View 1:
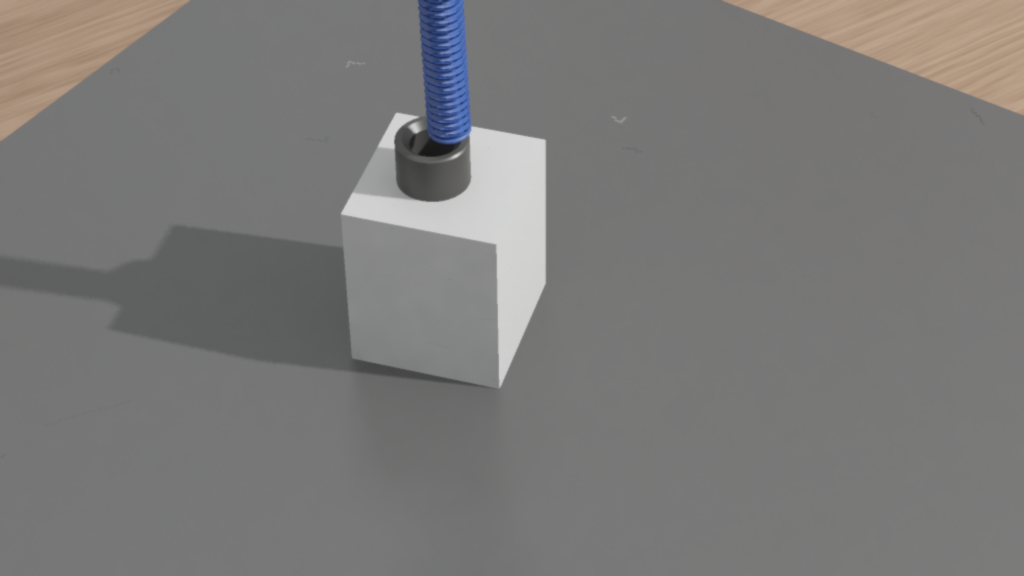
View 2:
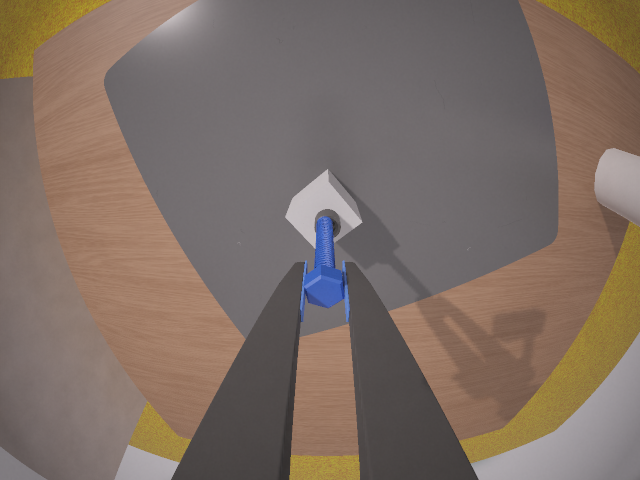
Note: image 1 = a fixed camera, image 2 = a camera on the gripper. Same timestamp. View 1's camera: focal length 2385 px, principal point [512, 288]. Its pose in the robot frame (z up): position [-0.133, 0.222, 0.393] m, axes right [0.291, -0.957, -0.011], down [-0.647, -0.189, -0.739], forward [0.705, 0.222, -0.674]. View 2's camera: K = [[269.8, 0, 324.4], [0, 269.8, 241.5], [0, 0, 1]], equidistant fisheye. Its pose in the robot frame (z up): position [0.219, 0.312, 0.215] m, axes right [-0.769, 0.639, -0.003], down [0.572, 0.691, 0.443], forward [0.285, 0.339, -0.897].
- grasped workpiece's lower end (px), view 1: [449, 131]
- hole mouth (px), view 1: [432, 137]
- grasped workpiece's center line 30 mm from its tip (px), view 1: [442, 19]
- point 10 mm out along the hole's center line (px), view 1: [430, 102]
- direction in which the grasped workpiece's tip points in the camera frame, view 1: [0.04, 0.76, 0.65]
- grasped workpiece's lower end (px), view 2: [324, 223]
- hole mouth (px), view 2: [327, 227]
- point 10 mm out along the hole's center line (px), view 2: [327, 234]
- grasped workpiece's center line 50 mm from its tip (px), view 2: [324, 269]
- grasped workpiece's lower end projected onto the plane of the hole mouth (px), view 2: [324, 220]
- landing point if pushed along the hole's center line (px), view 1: [450, 146]
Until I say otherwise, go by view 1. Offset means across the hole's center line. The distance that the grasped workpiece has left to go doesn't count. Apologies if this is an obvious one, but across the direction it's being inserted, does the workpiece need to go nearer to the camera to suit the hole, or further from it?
further
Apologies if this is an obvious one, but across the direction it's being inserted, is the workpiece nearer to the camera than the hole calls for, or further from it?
nearer
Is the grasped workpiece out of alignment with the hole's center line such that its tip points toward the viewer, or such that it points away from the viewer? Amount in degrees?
toward, 2°
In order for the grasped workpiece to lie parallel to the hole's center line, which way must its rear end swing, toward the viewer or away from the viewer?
toward
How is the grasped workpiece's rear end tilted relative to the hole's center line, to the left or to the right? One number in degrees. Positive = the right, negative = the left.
-1
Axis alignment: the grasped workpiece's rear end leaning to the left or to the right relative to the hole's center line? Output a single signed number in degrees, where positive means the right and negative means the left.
-1
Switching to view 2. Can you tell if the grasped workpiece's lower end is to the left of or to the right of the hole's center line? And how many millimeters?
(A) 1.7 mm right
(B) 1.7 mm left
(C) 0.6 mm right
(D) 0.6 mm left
B
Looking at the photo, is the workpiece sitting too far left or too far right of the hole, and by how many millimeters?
Too far left, 1.7 mm
